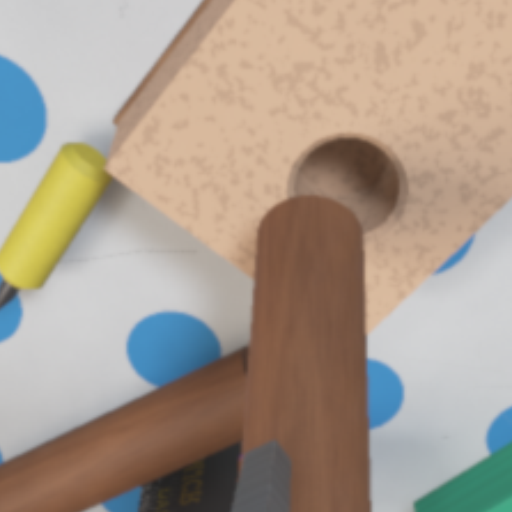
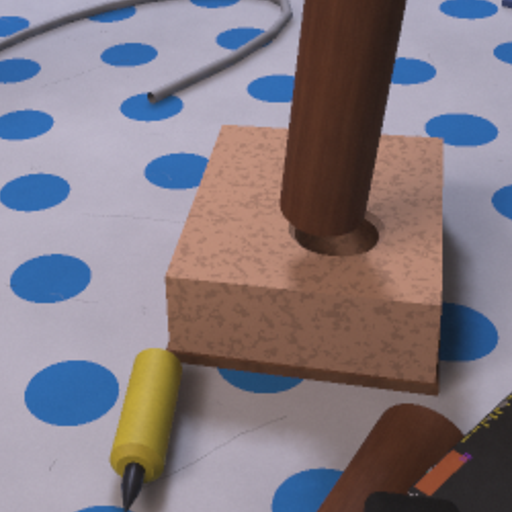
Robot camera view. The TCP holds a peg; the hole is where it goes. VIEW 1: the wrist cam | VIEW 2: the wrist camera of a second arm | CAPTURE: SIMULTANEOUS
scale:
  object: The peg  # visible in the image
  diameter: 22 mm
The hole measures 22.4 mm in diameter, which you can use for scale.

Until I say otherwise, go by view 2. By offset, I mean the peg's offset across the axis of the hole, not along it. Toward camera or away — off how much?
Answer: 8.3 mm toward the camera.

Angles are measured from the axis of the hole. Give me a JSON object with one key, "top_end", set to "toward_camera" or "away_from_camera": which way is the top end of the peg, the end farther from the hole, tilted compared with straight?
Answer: {"top_end": "toward_camera"}

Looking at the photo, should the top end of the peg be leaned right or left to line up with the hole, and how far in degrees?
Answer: Left, 6°

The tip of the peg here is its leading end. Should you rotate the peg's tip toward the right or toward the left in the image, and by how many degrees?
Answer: Toward the right, 6°

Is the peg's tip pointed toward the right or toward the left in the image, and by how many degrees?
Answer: Toward the left, 6°

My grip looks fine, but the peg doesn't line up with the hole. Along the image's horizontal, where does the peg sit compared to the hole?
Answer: To the left of it.

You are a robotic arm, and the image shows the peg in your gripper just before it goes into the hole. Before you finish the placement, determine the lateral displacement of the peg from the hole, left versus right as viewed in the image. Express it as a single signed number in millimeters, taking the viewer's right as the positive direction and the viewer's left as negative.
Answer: -3.8 mm

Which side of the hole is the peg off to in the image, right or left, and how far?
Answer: Left, 3.8 mm
